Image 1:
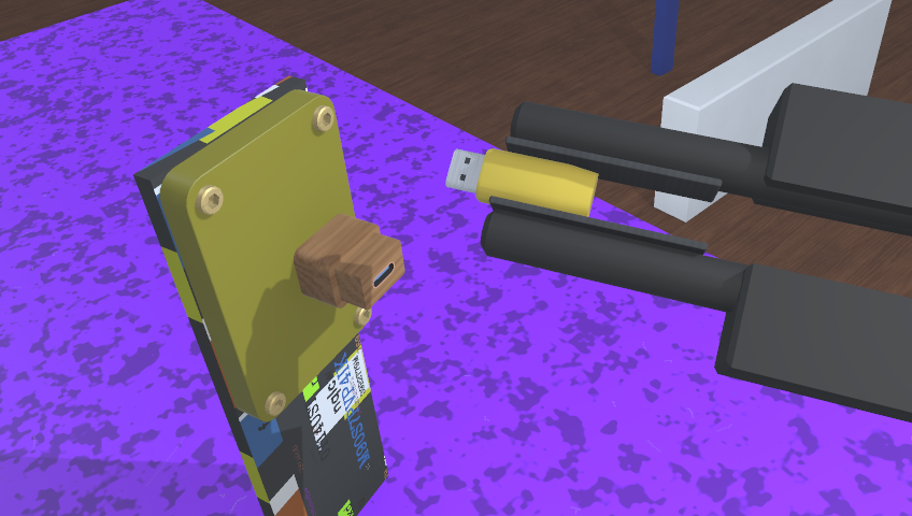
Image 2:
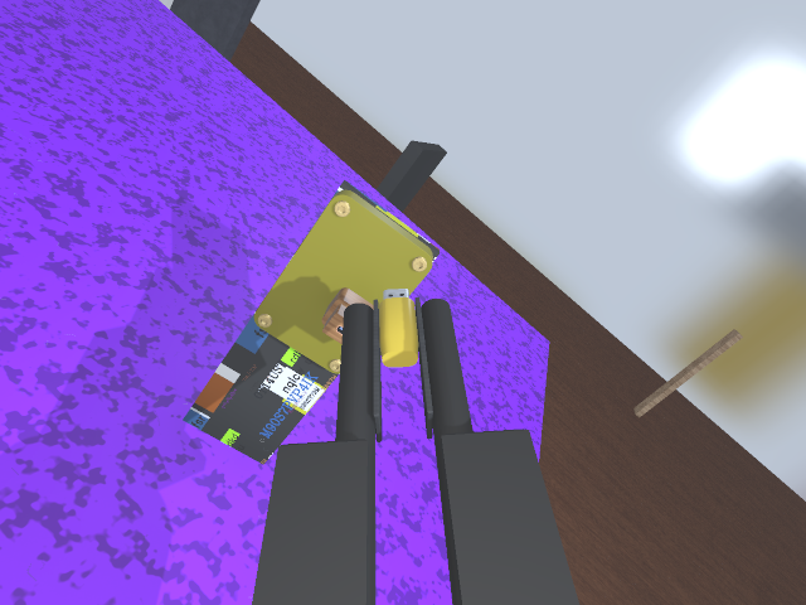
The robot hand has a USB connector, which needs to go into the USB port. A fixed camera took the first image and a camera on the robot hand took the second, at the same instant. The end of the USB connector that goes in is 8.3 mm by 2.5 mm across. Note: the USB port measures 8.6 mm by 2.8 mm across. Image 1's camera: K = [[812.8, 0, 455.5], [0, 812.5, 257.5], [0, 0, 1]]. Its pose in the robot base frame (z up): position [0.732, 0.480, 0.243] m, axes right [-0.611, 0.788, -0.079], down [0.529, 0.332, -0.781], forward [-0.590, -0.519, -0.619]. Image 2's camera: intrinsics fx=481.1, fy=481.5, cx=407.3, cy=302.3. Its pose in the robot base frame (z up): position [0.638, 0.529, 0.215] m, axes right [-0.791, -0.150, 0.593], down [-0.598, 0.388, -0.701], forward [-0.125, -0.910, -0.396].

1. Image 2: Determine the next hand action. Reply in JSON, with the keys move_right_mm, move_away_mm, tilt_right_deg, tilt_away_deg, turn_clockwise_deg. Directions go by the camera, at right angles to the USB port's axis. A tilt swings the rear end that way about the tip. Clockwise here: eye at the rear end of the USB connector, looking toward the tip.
{"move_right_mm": -12.9, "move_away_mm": 35.3, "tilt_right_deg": -10, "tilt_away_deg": -12, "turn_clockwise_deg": 38}
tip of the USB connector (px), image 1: (450, 167)
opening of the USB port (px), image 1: (383, 274)
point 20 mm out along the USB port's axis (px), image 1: (451, 298)
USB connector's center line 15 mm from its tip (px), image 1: (521, 182)
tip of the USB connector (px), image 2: (396, 291)
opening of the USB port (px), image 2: (346, 333)
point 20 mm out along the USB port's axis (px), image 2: (336, 361)
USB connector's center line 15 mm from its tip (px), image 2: (397, 323)
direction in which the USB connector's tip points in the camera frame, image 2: [-0.06, -0.65, 0.76]
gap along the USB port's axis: 23.4 mm
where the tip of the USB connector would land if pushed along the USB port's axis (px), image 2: (401, 264)
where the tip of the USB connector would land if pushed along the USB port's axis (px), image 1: (360, 143)
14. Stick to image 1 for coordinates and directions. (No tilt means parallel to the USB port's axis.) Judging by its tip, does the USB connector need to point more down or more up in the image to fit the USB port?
up
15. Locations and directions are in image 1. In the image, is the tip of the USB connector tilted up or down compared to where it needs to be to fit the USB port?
down
